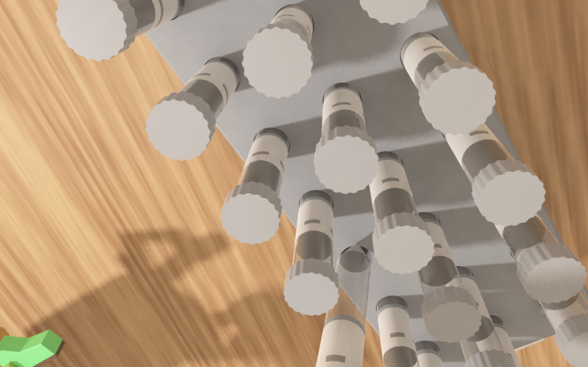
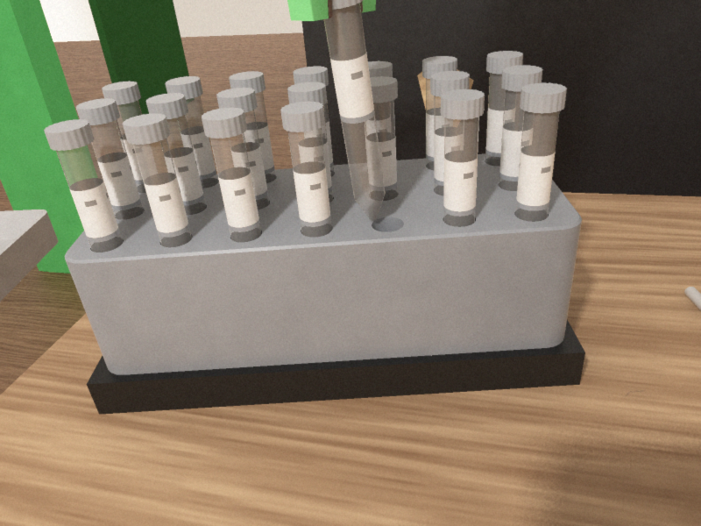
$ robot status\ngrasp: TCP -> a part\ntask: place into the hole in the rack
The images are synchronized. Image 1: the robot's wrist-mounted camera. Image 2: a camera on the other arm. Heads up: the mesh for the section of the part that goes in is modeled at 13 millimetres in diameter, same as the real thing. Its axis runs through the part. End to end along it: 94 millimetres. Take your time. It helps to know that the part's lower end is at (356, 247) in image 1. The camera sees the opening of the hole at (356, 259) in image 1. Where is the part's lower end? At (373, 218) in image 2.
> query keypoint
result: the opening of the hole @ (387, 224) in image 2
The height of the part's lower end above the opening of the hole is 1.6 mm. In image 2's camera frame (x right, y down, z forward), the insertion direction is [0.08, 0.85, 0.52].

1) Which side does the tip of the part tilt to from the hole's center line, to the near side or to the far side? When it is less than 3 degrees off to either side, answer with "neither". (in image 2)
far side
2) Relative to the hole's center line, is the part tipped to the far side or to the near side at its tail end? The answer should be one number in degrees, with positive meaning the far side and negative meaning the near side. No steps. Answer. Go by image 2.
-6
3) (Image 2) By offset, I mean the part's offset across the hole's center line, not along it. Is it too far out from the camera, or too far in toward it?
Too far out from the camera, 3.5 mm.
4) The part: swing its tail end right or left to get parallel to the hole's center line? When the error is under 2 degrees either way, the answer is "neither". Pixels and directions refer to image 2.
right
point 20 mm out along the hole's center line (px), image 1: (358, 291)
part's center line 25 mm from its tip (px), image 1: (350, 287)
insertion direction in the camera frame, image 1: [0.07, -0.46, 0.89]
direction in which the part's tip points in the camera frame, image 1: [0.20, -0.45, 0.87]
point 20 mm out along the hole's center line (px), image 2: (385, 180)
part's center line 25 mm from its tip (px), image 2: (365, 166)
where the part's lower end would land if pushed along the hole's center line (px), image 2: (373, 221)
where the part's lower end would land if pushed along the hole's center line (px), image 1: (356, 245)
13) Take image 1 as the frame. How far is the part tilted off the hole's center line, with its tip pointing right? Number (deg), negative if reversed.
7
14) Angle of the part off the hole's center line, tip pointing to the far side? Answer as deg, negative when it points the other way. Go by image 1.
1
